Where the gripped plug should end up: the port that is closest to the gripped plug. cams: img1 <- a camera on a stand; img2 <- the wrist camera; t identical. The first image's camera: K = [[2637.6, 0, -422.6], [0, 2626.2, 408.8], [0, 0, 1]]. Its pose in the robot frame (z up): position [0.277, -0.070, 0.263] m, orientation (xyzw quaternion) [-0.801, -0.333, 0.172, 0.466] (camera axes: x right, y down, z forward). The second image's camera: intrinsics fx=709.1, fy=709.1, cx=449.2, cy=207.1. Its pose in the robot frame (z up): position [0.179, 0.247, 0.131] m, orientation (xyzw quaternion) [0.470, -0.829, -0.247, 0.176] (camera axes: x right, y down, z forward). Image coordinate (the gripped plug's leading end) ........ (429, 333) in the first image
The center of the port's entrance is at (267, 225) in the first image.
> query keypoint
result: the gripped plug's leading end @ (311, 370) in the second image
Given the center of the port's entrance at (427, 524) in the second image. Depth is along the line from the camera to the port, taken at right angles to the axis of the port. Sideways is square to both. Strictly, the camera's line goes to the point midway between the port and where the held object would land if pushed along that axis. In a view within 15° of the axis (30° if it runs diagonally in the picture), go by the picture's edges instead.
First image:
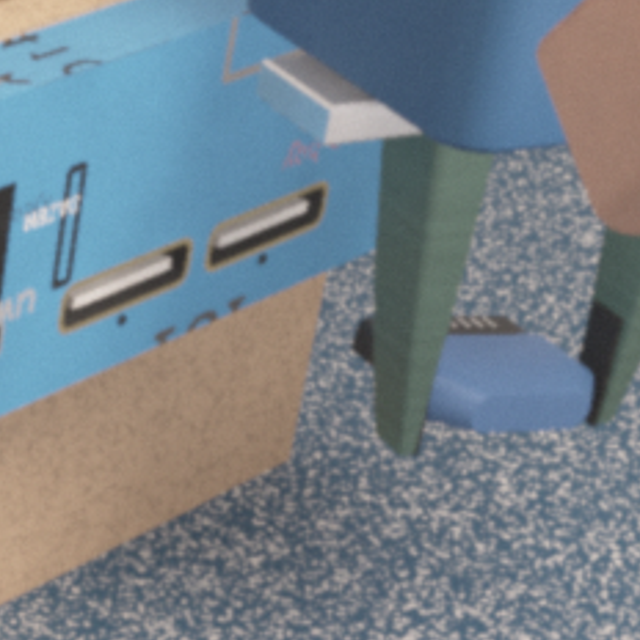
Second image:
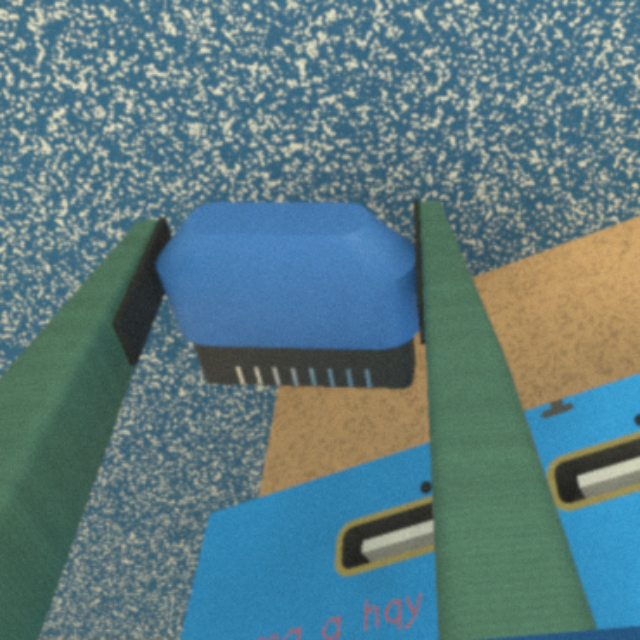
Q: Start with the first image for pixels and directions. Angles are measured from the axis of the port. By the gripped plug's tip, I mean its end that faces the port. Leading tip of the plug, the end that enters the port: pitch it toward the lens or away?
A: Toward the lens

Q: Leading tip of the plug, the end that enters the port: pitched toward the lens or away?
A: Away

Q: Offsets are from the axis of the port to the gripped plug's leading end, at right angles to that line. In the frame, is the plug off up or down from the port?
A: down

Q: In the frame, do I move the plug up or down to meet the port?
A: up

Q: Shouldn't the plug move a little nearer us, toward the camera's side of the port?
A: Yes

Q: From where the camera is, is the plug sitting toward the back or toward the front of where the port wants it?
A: back

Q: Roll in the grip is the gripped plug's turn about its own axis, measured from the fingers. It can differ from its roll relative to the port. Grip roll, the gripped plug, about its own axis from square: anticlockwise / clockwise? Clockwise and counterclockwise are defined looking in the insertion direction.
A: Clockwise

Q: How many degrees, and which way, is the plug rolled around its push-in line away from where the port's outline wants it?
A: 7° clockwise.

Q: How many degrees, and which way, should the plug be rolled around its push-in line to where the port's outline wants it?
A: 7° counterclockwise.

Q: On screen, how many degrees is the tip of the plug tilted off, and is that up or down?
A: 10°, up

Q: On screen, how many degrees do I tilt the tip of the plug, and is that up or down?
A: 10°, down

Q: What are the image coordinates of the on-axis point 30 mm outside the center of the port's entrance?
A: (419, 294)

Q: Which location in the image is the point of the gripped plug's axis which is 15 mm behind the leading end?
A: (485, 376)

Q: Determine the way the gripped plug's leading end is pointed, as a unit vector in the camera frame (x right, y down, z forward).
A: [-0.32, -0.48, 0.82]

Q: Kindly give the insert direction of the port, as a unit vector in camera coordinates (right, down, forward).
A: [-0.64, -0.41, 0.65]

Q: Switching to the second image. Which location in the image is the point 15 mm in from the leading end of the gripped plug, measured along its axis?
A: (293, 291)

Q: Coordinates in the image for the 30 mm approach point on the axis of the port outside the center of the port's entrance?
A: (333, 412)

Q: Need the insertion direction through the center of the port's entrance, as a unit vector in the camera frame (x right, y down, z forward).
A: [0.40, 0.74, 0.55]

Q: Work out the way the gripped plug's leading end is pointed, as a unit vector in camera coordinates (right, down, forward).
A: [0.04, 0.81, 0.58]

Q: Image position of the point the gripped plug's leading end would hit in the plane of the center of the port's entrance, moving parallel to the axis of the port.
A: (407, 486)

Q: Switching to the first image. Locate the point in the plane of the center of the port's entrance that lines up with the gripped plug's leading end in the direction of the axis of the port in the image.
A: (272, 261)
